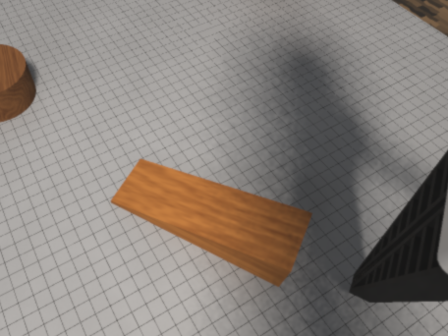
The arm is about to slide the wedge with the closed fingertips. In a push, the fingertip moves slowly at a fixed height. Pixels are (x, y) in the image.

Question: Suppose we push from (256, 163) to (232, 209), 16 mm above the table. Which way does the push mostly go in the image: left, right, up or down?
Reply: down

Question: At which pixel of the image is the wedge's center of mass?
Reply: (226, 221)

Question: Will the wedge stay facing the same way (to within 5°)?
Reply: Yes
